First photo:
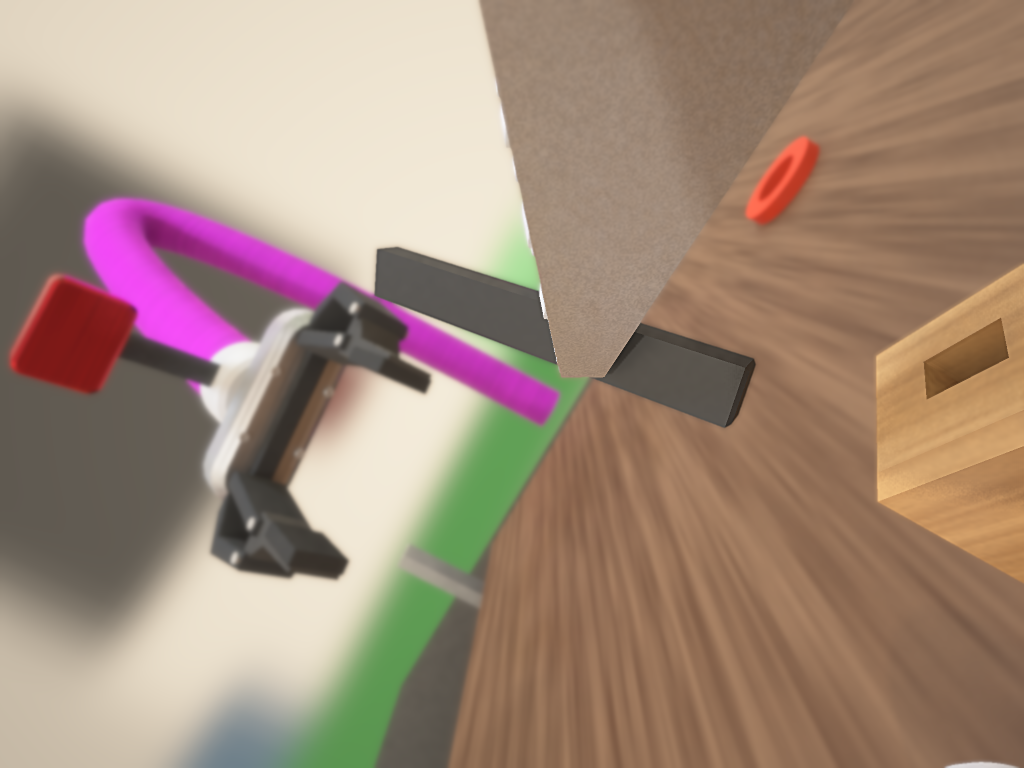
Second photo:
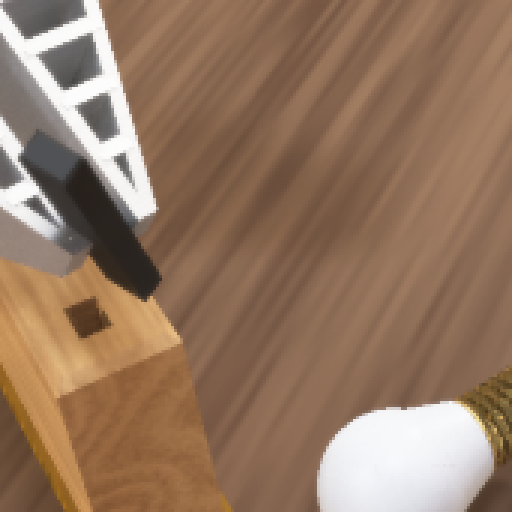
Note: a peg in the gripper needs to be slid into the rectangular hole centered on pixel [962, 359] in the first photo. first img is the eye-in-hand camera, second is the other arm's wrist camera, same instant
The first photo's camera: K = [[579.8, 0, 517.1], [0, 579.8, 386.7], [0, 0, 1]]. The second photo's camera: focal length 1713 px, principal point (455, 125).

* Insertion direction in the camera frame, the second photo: [0.08, 0.79, 0.61]
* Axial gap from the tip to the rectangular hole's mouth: 14.5 mm
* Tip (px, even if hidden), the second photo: (134, 279)

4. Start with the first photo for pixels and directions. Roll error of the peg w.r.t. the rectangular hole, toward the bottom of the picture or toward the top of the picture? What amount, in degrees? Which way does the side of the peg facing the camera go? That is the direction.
Up, 26°

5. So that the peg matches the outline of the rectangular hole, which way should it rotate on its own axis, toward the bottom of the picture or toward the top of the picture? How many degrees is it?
Down, 26°

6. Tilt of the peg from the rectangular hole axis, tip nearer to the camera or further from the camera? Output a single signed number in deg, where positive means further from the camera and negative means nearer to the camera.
-28
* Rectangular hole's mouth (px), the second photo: (87, 317)
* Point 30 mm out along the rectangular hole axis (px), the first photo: (698, 203)
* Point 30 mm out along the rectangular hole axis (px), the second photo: (44, 168)

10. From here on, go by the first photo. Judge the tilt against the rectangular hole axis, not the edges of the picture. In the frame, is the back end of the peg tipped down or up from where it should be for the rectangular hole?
down

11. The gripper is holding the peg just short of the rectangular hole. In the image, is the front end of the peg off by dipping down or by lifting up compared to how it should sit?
up
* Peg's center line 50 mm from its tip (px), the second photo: (55, 164)
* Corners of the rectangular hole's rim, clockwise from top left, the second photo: (62, 309), (94, 296), (112, 326), (80, 340)

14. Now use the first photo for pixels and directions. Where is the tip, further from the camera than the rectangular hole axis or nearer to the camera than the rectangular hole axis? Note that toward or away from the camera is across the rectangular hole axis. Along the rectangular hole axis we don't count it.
Further

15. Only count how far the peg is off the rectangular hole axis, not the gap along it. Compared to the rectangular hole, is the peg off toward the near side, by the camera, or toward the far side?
Toward the far side, 3.0 mm.
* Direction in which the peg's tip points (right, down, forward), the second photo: [0.01, 0.36, 0.93]
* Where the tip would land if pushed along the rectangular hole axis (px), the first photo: (857, 458)

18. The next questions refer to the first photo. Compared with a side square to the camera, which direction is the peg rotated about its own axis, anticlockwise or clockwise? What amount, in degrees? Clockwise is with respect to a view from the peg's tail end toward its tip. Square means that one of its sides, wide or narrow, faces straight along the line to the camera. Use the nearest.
Clockwise, 19°
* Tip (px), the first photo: (743, 394)
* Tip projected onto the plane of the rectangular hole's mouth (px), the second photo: (153, 350)
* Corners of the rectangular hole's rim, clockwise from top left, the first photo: (923, 361), (1001, 317), (1009, 357), (926, 399)
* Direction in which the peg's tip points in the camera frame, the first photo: [0.83, 0.34, -0.44]

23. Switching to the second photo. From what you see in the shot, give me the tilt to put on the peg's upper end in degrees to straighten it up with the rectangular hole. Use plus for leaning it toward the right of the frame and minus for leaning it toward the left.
7°

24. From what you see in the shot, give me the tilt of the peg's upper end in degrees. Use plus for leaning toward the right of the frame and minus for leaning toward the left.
-7°
